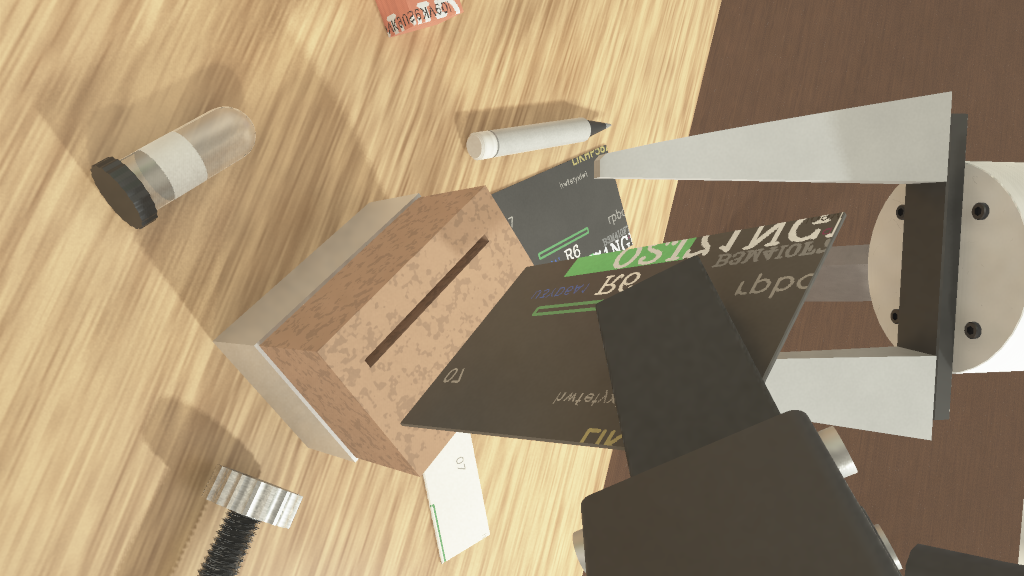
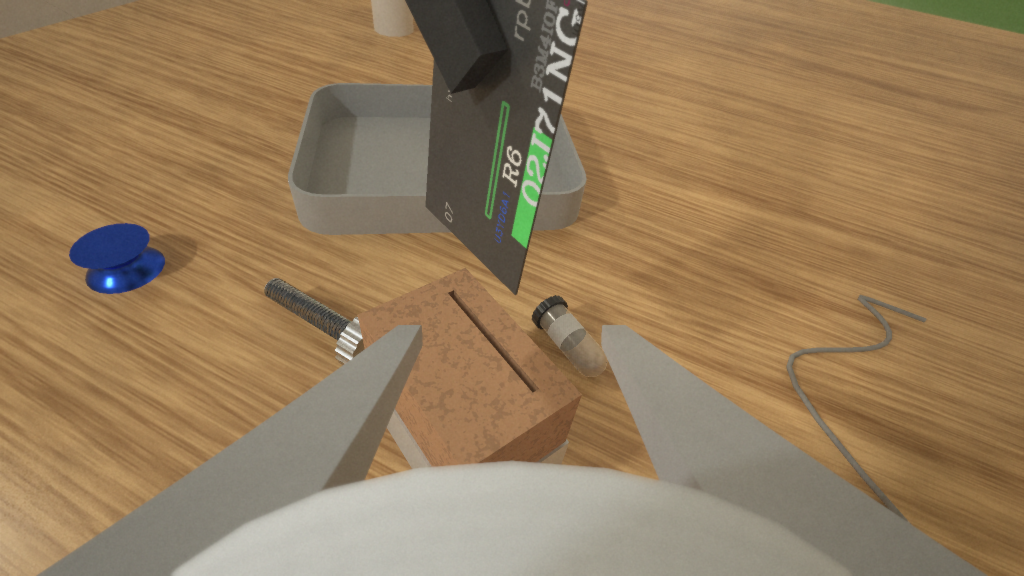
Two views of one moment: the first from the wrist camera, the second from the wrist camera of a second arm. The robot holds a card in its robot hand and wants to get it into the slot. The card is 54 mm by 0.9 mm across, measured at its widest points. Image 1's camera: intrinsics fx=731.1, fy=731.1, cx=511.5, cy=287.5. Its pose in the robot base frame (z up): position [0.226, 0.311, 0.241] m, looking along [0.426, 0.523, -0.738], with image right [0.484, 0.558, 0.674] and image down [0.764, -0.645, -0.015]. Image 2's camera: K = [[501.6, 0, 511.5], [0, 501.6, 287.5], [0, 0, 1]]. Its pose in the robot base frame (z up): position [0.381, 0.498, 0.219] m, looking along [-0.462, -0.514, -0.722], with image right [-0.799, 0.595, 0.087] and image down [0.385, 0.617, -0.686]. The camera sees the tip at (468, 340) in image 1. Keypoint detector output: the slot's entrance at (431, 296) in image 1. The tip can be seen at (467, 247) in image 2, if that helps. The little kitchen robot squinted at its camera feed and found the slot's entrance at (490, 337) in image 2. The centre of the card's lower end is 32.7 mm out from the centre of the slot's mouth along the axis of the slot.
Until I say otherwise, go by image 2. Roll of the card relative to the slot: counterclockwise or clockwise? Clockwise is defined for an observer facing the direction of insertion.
counterclockwise
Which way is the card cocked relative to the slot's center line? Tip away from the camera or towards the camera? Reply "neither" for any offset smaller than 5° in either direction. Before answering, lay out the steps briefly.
If it were straight, the card would be seen about 48° from end-on
It's seen about 51° from end-on
Its rear end leans 51 - 48 = 3° away from the camera, so its tip points towards the camera
=> neither
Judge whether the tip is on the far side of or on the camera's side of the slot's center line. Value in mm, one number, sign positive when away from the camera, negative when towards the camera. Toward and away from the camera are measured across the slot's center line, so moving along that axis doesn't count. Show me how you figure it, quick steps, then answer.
Image 2: tip at (467, 247), slot at (490, 337)
Image 1: tip at (468, 340), slot at (431, 296)
Let g be the gap along the axis, d the offset away from image 2's camera, and s the offset to the right in image 2
s ≈ -10.0 mm
In image 2 it looks 30.4 mm out along the axis: 0.61 g + 0.79 d + 0.03 s = 30.4
In image 1 it looks 9.0 mm out along the axis: 0.59 g - 0.81 d - 0.05 s = 9.0
Solving: g = 32.9 mm, d = 13.5 mm
=> +13.5
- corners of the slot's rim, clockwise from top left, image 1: (484, 233), (489, 241), (370, 368), (364, 360)
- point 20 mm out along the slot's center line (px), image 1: (475, 296)
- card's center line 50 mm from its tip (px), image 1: (620, 331)
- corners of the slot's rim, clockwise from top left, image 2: (447, 292), (453, 290), (539, 388), (532, 392)
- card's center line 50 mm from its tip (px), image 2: (486, 110)
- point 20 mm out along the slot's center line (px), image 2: (493, 302)
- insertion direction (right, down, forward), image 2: [-0.09, 0.69, 0.72]
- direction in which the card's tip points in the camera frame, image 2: [-0.16, 0.72, 0.68]
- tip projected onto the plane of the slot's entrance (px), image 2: (465, 309)
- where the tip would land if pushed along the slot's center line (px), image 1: (394, 335)
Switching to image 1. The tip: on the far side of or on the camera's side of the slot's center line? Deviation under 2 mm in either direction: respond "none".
camera's side
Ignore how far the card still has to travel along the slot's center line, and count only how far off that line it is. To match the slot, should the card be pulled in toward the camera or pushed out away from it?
Pushed out
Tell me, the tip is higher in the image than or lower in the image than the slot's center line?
lower
